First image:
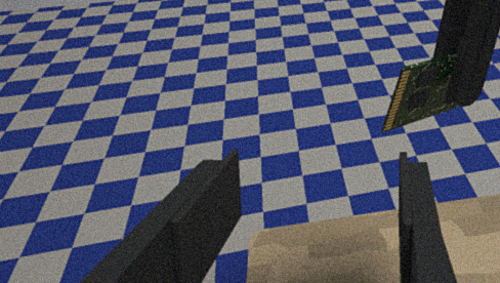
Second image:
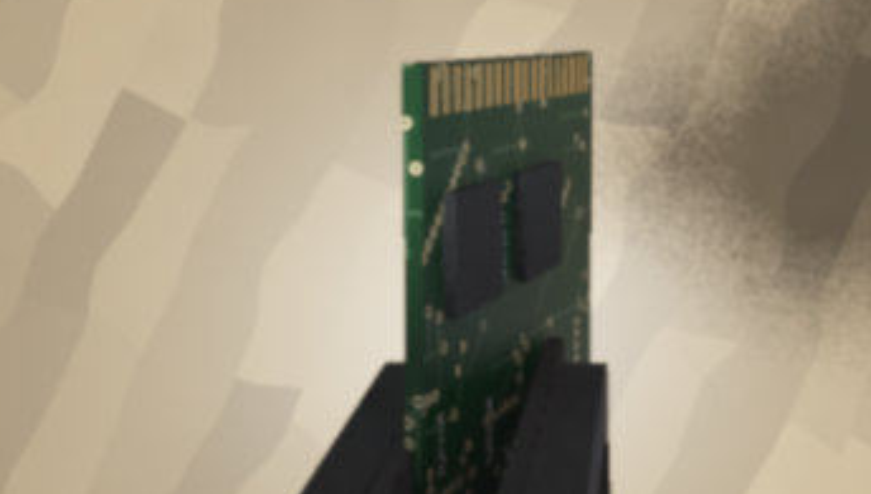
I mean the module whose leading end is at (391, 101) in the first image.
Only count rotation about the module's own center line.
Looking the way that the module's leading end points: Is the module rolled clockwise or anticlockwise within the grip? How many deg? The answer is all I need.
Anticlockwise, 14.9 degrees
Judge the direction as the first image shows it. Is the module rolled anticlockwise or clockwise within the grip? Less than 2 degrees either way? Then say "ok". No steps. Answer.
Clockwise
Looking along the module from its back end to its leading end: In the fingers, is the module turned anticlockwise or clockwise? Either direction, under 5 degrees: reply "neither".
Anticlockwise
